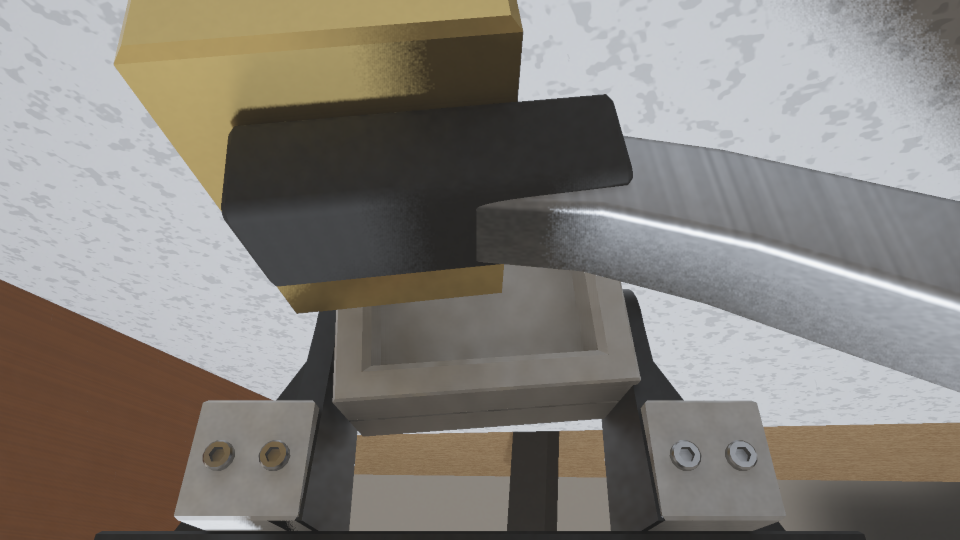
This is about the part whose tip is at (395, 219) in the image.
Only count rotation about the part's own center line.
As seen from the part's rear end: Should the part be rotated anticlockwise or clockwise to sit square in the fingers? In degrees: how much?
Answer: 0.0 degrees
